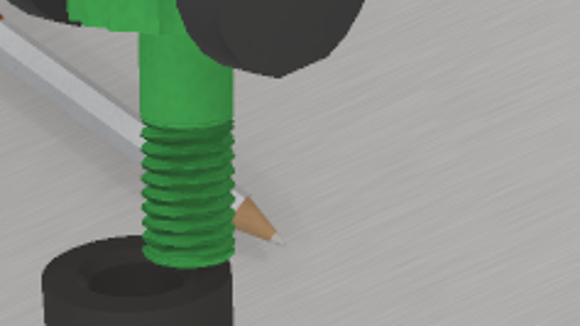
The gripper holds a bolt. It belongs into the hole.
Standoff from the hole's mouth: 1 mm
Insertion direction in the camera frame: [0.06, 0.93, 0.36]
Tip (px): [189, 253]
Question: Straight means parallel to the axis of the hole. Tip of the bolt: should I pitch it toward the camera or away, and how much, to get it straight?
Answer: Away, 4.3°
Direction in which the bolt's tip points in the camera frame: [0.03, 0.96, 0.29]
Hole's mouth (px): [136, 271]
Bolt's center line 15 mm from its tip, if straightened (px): [181, 83]
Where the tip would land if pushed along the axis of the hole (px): [189, 267]
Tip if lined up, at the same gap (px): [135, 257]
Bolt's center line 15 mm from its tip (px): [186, 79]
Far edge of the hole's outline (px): [135, 252]
